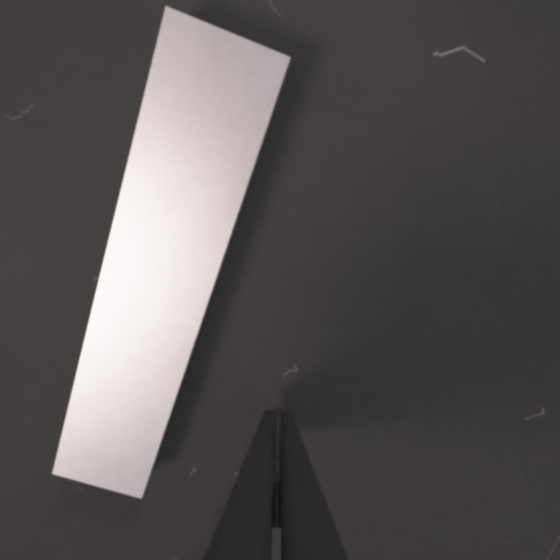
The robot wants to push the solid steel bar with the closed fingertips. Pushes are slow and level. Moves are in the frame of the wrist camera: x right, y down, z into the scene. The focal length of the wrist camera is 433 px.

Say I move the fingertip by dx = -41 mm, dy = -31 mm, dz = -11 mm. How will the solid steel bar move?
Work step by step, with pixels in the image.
The push goes from [277, 427] to [132, 330].
In the image, it goes mostly left.
The center of mass is at [158, 291].
The push's line passes below the center of mass.
Pushing left, below the center of mass, turns it clockwise.
Answer: It slides, and turns clockwise by about 20° (seen from above).
